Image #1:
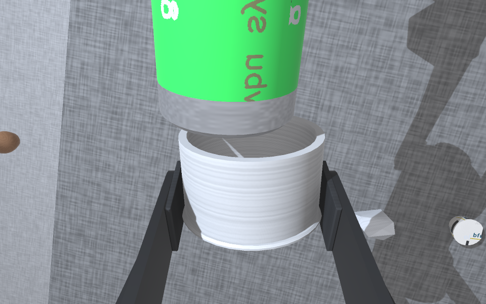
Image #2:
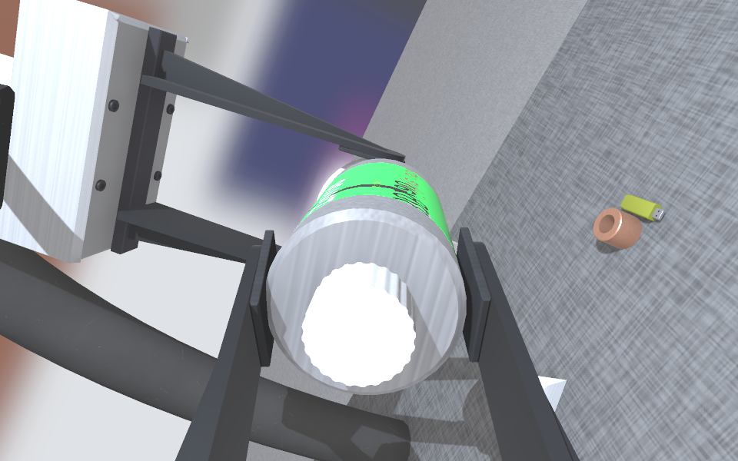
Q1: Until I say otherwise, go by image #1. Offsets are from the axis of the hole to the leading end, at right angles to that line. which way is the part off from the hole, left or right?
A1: left
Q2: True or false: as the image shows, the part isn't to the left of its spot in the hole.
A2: False
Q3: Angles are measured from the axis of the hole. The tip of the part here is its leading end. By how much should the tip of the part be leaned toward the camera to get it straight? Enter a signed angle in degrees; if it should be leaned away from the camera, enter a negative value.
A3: 5°
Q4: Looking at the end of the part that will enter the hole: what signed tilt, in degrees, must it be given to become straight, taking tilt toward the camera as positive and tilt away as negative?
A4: 5°
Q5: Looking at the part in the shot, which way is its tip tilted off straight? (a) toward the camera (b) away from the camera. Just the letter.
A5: b
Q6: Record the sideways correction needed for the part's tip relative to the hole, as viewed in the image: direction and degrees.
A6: Right, 3°
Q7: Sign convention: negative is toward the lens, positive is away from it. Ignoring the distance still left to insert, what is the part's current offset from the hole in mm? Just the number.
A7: -2.1
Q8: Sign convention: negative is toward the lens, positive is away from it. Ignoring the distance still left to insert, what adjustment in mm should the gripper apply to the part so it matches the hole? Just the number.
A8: 2.1
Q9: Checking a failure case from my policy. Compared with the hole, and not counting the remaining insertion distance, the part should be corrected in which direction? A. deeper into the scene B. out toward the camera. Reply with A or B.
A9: A
